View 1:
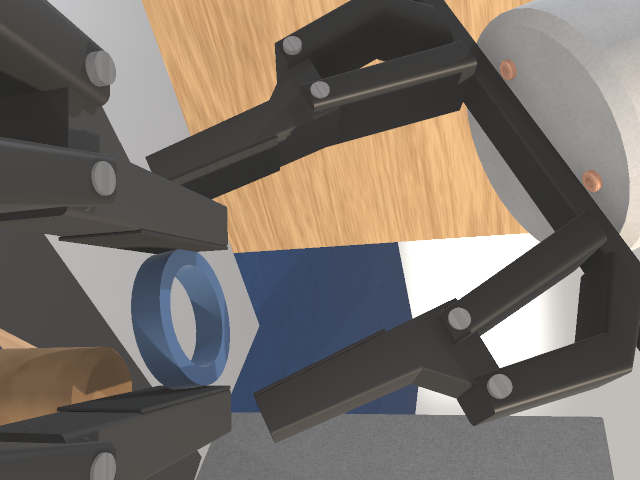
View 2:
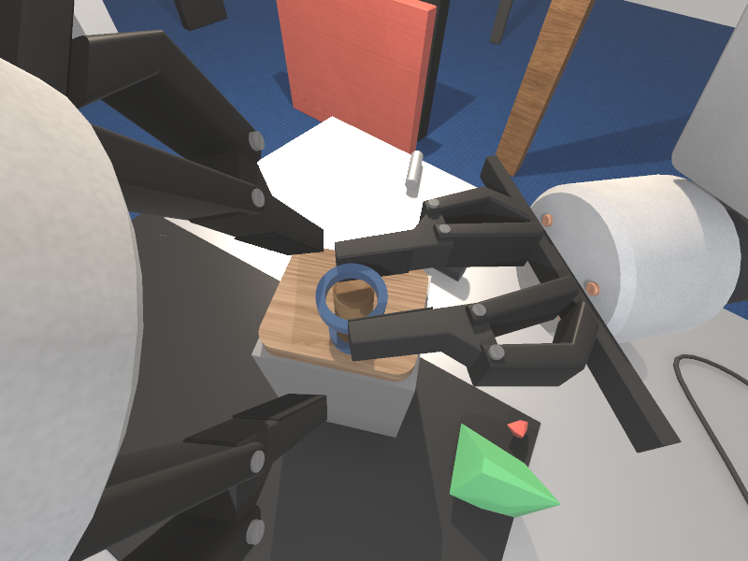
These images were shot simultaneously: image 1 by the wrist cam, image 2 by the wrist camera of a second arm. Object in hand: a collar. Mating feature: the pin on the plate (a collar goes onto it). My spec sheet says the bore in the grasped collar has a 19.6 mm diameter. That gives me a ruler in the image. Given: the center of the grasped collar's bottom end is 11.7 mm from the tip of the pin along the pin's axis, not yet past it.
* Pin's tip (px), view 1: [110, 394]
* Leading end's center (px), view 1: [170, 321]
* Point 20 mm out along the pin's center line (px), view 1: [204, 394]
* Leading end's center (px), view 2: [351, 301]
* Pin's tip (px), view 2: [353, 288]
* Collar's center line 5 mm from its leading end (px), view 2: [351, 295]
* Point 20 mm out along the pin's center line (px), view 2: [352, 259]
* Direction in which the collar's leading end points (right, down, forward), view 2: [-0.06, 0.45, 0.89]
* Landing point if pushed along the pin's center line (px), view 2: [352, 316]
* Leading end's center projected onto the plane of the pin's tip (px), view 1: [118, 322]
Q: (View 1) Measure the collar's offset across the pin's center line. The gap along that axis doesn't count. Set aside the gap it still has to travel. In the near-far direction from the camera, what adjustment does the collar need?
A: Move it nearer the camera.
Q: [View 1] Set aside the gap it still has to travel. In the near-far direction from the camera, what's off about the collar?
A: It's too far from the camera.
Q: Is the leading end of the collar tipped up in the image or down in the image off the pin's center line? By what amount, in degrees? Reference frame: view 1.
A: Down, 9°
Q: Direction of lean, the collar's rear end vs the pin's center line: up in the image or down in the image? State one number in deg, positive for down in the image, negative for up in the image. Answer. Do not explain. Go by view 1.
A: -9
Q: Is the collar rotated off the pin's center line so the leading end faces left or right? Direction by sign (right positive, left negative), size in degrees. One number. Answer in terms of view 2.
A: -1
